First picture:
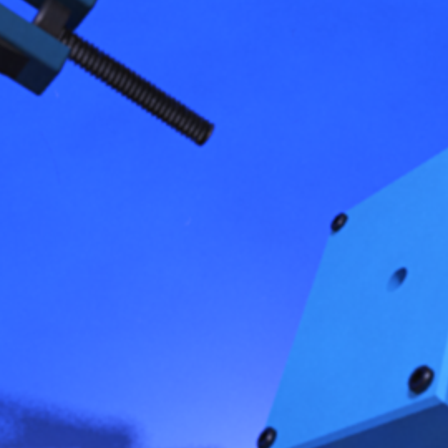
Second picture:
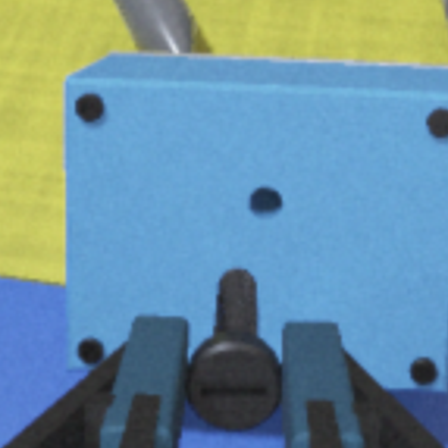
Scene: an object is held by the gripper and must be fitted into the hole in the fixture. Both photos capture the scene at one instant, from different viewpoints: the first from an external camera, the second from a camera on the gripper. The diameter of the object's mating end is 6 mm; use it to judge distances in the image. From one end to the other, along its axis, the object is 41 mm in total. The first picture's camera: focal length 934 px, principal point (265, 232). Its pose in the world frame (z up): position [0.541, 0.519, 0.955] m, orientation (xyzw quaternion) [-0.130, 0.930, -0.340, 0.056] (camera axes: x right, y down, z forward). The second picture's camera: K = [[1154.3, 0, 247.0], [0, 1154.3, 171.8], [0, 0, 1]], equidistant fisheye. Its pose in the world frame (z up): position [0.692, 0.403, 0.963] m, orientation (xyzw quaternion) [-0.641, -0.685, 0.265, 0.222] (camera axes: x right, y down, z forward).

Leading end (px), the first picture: (207, 135)
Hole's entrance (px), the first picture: (396, 279)
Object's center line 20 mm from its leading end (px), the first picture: (125, 81)
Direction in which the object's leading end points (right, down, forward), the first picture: [0.79, 0.50, 0.37]
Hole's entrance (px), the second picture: (265, 203)
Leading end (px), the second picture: (237, 285)
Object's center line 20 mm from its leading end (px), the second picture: (235, 330)
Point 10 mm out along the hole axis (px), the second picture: (261, 215)
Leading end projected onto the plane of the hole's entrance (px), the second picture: (265, 202)
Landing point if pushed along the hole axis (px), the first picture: (396, 279)
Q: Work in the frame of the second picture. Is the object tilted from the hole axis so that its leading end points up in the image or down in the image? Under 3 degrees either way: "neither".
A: neither
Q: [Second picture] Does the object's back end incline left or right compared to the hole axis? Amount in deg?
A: 5 degrees right
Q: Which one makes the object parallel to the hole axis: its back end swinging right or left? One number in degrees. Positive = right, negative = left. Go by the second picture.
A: -5
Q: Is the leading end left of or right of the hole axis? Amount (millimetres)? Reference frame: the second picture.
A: 0 mm
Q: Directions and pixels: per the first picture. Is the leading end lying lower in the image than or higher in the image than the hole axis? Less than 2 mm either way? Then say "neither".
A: neither
